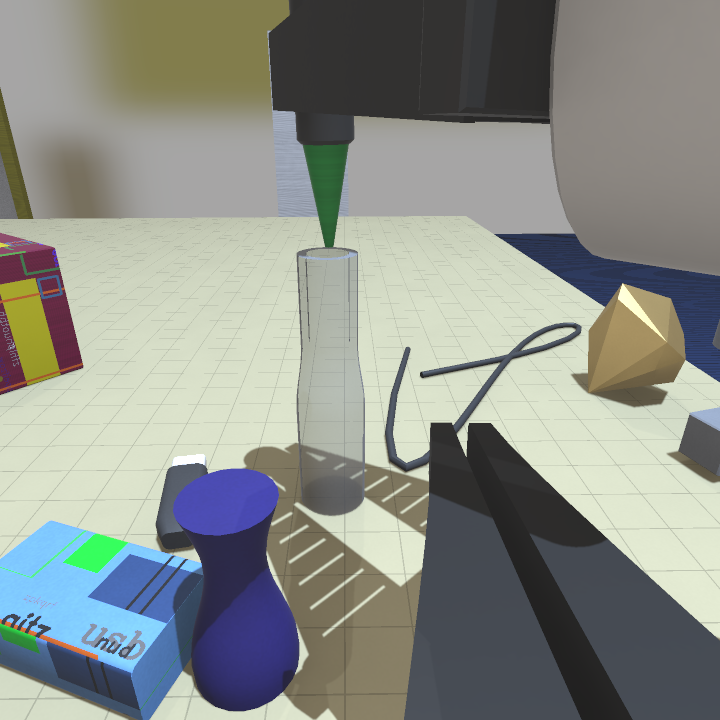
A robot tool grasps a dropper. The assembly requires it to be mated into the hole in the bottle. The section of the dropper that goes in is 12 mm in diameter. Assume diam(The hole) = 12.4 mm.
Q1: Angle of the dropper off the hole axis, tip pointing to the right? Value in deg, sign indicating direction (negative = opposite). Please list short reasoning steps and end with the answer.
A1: Tip at (329, 246)
30 mm back along its center line: (325, 128)
If it were straight, that would be at (326, 128)
The difference has a component of 1.5 px to the left
At about 3.93 px/mm, that's 1.5 / 3.93 = 0.4 mm
Its top leans asin(0.4 / 30) = 1° that way, so its tip points to the right
Answer: 1
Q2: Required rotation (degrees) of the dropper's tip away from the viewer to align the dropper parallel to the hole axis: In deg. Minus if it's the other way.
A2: -2
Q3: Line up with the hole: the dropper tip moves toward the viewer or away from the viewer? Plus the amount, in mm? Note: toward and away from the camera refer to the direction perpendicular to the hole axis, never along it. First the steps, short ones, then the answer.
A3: Tip at (329, 246), hole at (327, 253)
Gap along the axis ≈ 1.9 mm
Pushed straight in, it lands at (329, 253)
Its miss has a component of 0.4 px toward the viewer
Scale that way ≈ 0.74 px/mm
Offset = 0.4 / 0.74 = 0.5 mm
Answer: 0.5 mm away
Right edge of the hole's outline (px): (349, 252)
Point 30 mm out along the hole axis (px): (324, 136)
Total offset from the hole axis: 0.8 mm
